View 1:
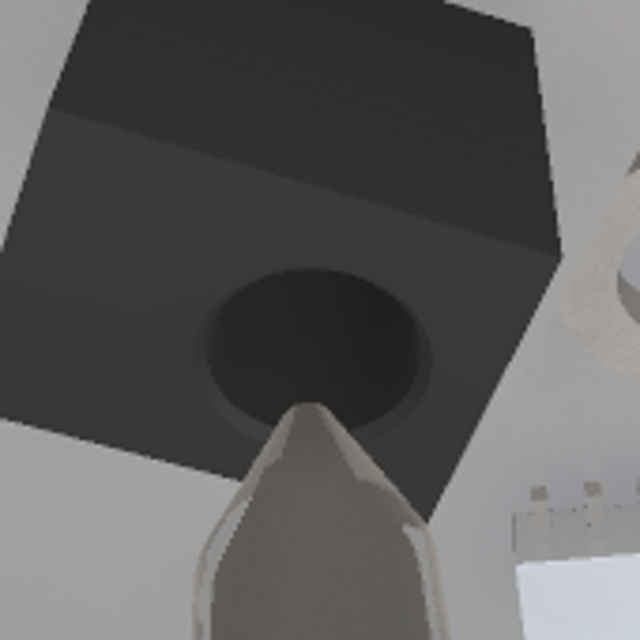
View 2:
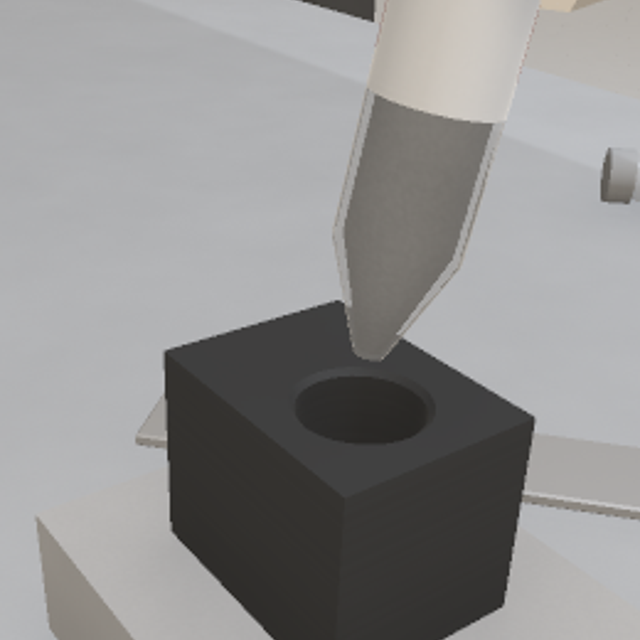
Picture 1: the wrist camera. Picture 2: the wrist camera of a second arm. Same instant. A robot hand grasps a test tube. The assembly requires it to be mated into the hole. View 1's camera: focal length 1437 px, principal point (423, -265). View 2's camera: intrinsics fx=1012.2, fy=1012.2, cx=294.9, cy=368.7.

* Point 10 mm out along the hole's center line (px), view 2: (365, 341)
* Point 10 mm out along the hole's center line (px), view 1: (304, 456)
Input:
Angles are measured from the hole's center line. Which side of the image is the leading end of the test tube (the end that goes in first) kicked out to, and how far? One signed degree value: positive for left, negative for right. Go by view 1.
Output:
6°
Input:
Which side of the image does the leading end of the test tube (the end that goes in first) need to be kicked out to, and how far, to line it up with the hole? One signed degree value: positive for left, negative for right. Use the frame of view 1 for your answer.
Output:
-6°
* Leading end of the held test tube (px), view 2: (368, 353)
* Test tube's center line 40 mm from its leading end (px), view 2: (445, 66)
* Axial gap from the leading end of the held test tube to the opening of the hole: 7.8 mm
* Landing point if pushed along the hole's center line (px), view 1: (313, 354)
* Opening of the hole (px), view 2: (361, 403)
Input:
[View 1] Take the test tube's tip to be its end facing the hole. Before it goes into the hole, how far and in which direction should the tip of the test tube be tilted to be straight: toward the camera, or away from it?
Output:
9° toward the camera
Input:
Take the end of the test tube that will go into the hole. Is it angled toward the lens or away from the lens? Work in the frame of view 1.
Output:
Away from the lens
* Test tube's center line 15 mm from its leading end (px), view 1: (316, 568)
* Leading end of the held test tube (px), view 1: (306, 425)
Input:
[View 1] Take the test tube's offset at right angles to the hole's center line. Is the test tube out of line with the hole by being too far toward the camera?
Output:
Yes
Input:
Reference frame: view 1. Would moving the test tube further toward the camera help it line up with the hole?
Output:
No
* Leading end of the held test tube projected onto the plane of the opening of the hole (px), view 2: (365, 400)
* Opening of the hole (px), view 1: (312, 362)
